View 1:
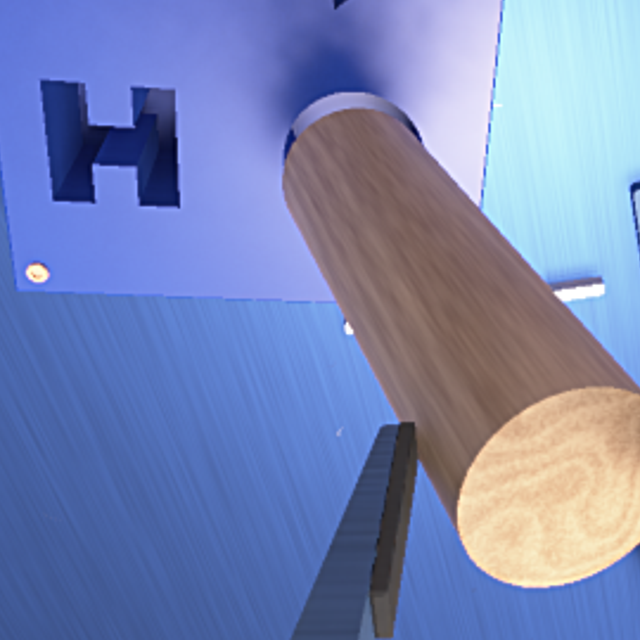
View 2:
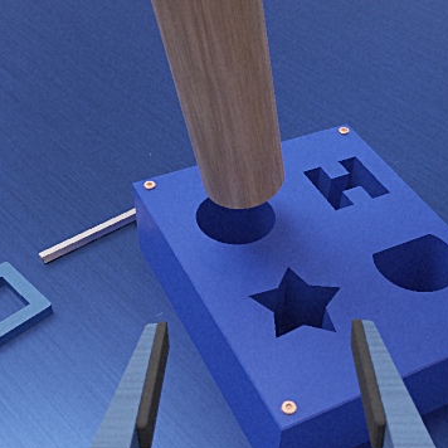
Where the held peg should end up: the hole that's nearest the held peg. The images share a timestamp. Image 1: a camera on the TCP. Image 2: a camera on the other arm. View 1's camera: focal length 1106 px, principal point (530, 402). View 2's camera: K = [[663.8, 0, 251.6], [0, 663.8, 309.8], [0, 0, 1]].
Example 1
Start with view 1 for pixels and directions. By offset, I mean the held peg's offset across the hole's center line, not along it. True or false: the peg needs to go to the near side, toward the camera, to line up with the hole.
False
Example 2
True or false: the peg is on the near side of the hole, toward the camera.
True
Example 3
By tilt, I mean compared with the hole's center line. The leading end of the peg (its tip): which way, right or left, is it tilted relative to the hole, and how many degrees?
Left, 13°
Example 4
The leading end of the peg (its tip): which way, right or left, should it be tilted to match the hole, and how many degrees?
Right, 13°
